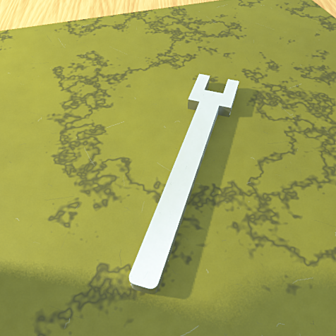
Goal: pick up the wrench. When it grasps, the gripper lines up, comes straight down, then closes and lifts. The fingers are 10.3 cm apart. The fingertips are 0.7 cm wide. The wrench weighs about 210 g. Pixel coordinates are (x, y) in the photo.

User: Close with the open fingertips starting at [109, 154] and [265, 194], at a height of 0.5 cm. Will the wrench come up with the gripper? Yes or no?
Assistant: Yes
